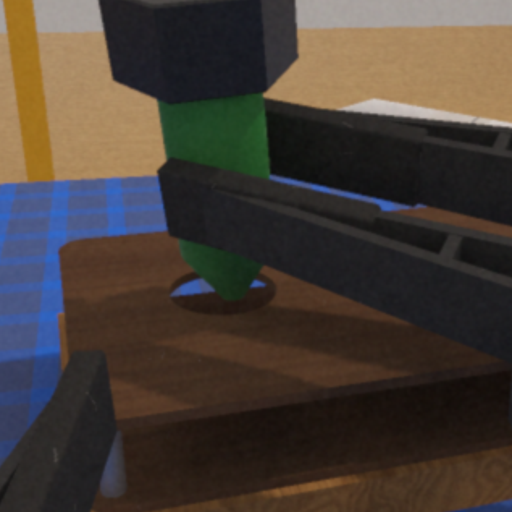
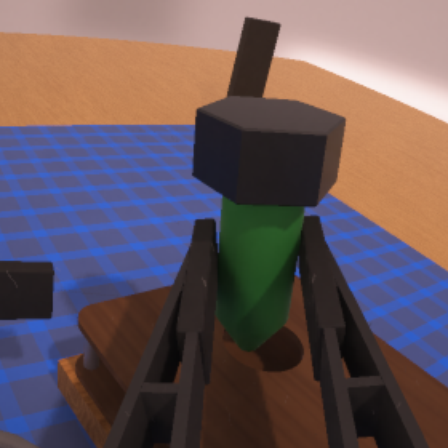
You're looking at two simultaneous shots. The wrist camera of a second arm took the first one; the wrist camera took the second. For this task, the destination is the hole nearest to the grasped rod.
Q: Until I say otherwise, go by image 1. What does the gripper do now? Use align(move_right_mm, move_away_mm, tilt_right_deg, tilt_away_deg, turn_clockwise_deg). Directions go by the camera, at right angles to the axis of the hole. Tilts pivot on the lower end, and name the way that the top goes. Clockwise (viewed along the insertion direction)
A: align(-2.3, 7.7, 5, 7, 0)
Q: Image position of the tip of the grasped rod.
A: [233, 293]
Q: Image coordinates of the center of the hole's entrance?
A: [223, 289]
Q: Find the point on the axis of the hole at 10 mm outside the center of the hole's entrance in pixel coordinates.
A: [221, 250]
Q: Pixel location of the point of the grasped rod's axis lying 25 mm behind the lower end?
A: [221, 193]
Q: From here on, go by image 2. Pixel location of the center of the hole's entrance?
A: [263, 343]
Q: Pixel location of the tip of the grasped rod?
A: [247, 345]
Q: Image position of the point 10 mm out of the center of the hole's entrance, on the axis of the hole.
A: [272, 317]
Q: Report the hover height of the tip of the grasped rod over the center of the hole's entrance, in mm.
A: 3
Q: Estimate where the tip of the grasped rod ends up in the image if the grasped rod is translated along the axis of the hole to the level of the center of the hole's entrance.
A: [245, 352]
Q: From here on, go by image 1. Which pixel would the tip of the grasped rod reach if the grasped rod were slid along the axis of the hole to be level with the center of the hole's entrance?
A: [233, 304]
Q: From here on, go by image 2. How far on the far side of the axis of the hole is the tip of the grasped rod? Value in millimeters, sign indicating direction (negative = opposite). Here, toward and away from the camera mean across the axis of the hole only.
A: -7
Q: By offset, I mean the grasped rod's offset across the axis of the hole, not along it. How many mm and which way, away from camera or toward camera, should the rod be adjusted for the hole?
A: 7 mm away from the camera.
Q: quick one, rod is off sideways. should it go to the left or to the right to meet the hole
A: to the right
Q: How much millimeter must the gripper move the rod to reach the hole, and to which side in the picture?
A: 4 mm to the right
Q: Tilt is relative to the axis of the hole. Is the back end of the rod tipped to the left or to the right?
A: left
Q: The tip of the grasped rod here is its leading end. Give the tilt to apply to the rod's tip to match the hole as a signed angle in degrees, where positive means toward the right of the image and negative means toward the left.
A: -8°
